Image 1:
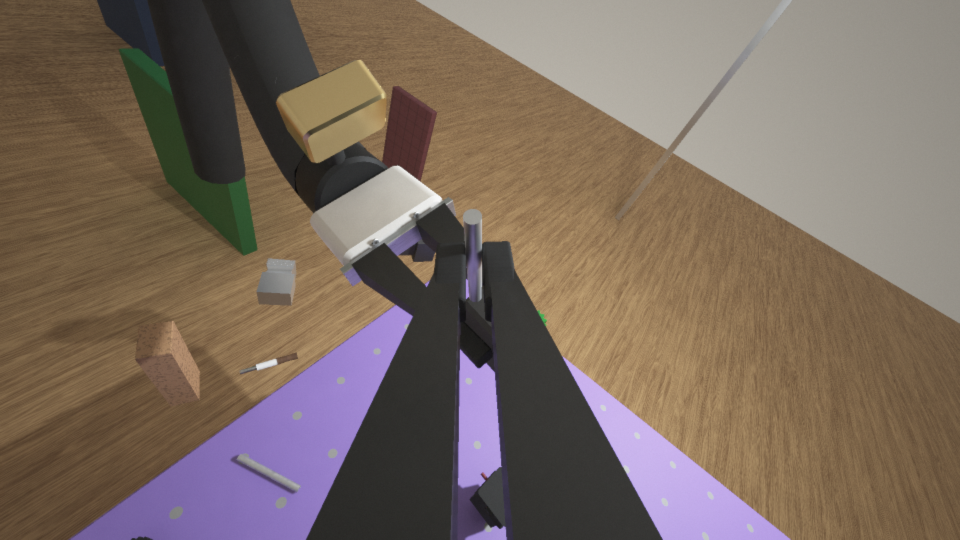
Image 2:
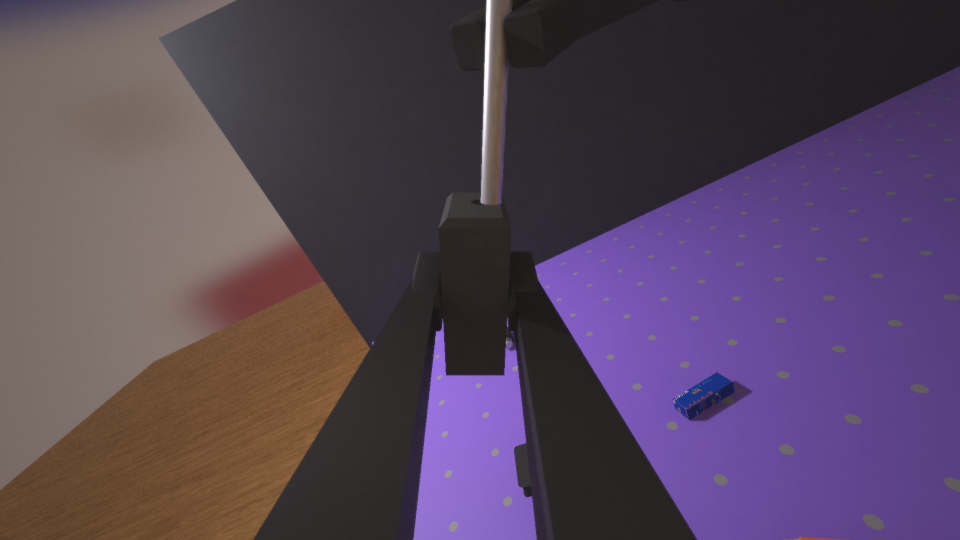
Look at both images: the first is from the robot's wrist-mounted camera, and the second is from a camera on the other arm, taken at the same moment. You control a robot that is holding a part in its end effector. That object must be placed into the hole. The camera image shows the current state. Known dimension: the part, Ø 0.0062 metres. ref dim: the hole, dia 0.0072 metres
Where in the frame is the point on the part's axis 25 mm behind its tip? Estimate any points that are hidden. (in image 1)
(474, 272)
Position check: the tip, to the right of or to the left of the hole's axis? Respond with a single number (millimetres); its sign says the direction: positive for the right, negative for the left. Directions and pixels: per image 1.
-13.1
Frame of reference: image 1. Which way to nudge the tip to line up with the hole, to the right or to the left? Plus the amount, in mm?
13.1 mm right
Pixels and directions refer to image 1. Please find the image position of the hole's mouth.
(501, 319)
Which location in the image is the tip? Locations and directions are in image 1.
(475, 296)
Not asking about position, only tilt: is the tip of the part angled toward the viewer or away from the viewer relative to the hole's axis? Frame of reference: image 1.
away
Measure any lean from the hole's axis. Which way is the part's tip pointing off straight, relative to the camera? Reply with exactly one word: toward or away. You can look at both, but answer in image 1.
away
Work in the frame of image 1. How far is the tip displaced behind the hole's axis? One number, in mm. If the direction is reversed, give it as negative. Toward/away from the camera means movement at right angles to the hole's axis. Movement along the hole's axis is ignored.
9.6
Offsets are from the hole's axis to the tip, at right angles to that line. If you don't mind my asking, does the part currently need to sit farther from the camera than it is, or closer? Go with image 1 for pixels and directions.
closer
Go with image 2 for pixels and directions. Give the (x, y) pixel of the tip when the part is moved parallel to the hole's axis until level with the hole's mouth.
(490, 215)
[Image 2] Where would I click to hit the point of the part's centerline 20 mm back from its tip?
(494, 130)
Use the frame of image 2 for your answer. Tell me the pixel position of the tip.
(490, 202)
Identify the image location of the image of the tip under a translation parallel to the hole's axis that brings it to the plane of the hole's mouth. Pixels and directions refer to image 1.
(475, 299)
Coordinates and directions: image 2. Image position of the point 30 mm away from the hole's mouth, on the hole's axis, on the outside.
(482, 105)
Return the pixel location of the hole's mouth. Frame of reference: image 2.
(481, 202)
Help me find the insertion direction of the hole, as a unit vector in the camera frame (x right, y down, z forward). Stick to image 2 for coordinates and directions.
[0.00, 0.89, 0.45]
